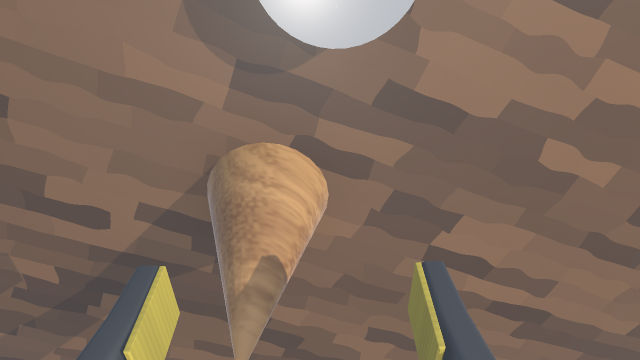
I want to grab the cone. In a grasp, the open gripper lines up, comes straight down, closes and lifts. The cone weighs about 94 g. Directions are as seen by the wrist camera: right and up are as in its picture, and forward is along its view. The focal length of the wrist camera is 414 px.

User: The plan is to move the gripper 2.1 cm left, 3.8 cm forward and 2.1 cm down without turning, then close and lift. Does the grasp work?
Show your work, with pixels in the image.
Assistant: Open fingertips: (156, 314) and (342, 311)
Their height above the table: 8.6 cm
Way in: clear.
The fingers overlap it by 2.2 cm from their tips.
Width at the pads: 1.7 cm
Once gripped, the pads press on it about 15° from head-on.
Weight: about 94 g
Center of mass: (262, 227), 0.0 cm horizontally from the middle of where it's gripped
The pads can hold that.
Answer: Yes.
